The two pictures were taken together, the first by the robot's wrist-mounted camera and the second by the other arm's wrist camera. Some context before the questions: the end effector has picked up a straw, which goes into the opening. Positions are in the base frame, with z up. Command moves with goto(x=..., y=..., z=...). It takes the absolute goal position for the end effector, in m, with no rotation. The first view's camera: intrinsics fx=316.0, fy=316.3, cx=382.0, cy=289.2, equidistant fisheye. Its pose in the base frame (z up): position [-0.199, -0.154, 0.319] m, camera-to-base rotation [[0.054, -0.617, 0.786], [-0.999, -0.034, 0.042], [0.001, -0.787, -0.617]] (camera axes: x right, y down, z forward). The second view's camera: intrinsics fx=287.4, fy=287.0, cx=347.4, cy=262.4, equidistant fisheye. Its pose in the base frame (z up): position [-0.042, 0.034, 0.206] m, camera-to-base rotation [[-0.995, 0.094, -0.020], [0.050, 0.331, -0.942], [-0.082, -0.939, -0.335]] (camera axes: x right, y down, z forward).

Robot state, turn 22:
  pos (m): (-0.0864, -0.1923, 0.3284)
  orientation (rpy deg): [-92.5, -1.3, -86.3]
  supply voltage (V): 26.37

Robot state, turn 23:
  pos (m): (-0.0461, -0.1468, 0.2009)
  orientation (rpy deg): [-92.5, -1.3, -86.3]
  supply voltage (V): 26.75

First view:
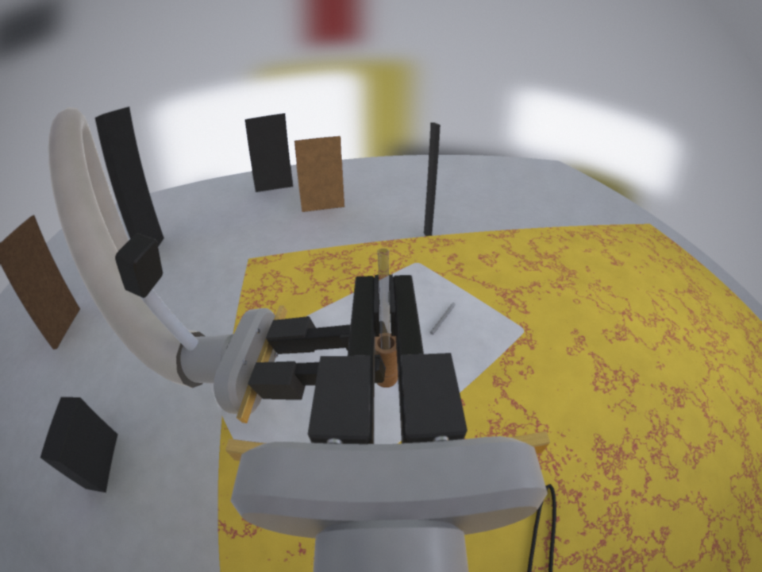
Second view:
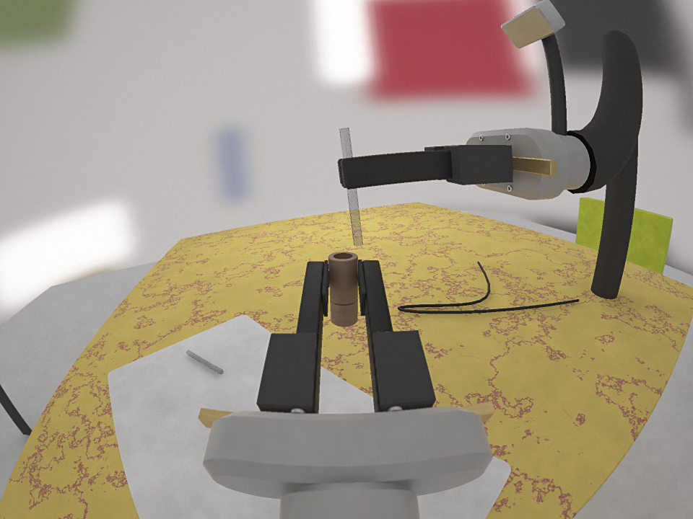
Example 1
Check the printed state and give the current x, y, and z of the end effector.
(-0.0461, -0.1468, 0.2009)
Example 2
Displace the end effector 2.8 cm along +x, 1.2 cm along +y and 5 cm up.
goto(x=-0.0181, y=-0.1348, z=0.2509)
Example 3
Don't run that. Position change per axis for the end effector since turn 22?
(0.0403, 0.0455, -0.1275)
